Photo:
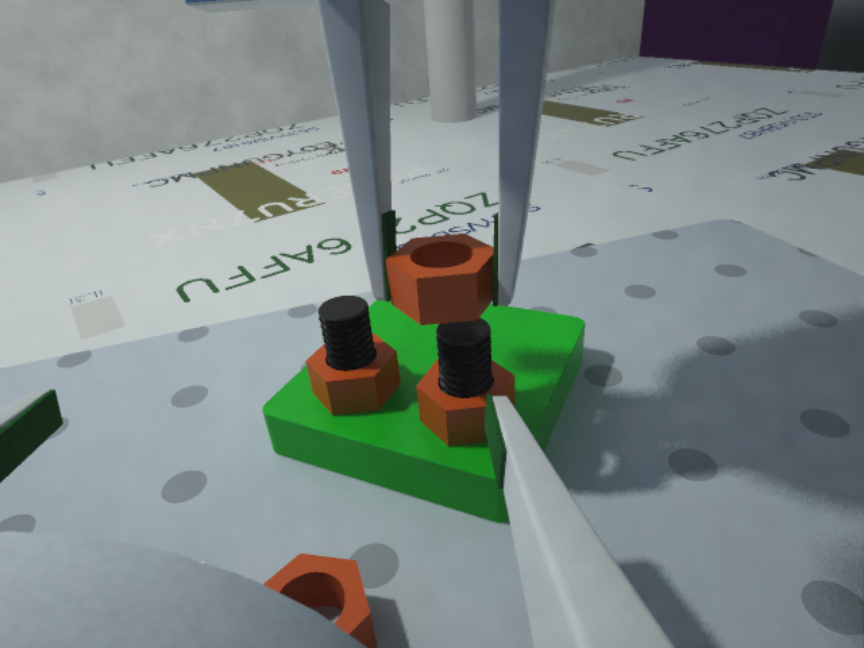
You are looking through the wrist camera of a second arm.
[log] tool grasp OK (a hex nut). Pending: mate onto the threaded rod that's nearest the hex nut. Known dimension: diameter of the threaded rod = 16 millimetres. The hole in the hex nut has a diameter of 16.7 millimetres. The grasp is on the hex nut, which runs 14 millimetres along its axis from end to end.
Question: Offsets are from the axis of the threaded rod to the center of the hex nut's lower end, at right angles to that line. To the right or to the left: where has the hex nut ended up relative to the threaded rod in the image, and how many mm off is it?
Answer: To the left, 4.6 mm

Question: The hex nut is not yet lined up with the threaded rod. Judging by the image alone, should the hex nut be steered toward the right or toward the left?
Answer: Toward the right

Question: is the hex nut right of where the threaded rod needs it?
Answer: no
